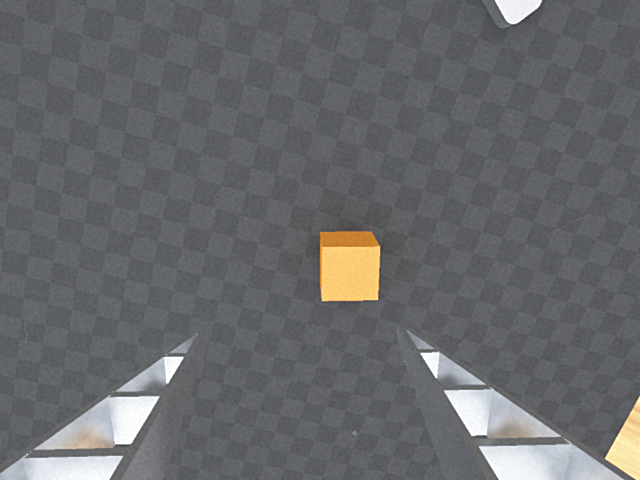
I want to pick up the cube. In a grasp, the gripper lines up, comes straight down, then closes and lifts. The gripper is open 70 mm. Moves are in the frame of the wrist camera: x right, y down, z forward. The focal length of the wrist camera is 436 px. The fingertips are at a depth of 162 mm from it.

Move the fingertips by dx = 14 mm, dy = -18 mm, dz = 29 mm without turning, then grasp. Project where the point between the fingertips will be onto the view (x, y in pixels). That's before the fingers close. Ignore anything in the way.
(338, 277)

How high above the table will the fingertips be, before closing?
12 mm

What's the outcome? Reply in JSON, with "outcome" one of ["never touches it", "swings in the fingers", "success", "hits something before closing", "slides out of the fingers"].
{"outcome": "success"}

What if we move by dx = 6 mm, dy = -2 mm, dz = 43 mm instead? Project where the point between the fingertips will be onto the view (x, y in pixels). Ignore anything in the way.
(318, 308)

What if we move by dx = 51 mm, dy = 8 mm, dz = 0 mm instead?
(440, 354)

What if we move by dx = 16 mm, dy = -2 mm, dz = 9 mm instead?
(344, 321)
